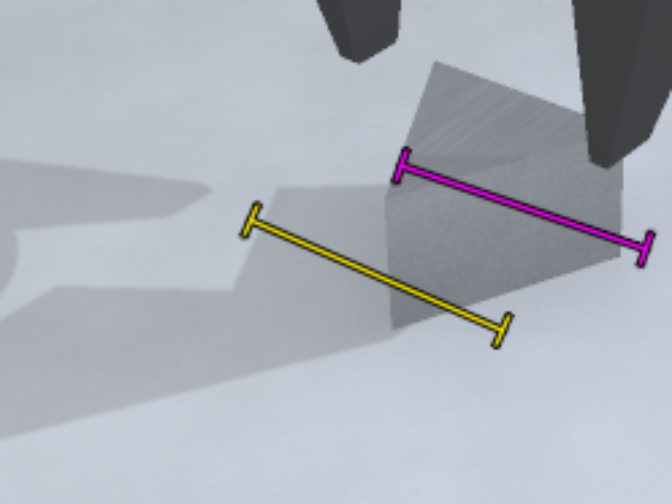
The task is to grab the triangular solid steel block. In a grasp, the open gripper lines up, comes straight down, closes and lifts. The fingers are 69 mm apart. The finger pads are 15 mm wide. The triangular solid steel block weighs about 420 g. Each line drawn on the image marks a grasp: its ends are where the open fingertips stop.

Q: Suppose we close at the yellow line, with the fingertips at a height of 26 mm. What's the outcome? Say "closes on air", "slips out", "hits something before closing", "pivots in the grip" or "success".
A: closes on air
